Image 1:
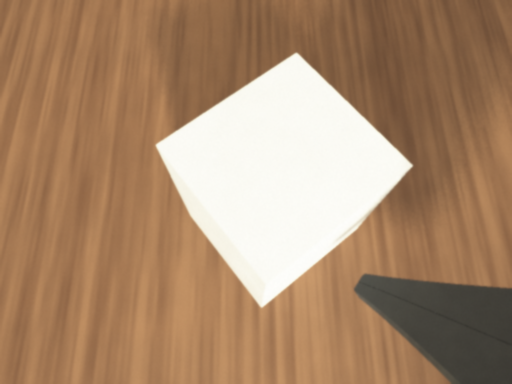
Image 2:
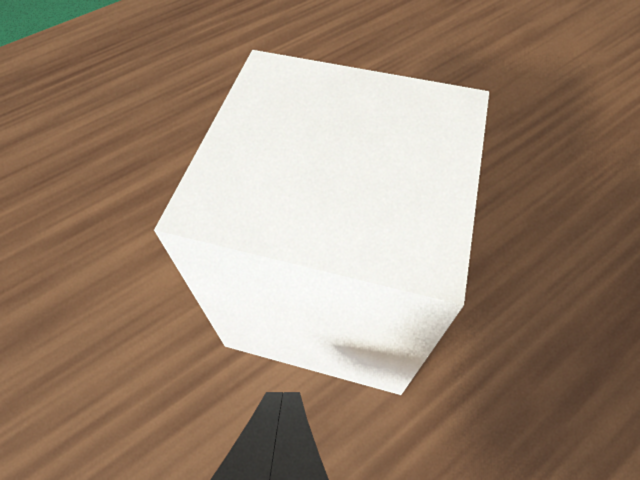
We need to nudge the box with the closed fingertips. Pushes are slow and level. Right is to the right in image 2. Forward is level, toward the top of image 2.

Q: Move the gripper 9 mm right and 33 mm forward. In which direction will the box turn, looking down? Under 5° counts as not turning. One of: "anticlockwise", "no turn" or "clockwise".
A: no turn

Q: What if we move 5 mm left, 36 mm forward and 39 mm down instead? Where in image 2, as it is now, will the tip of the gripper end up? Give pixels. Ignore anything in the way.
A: [282, 319]
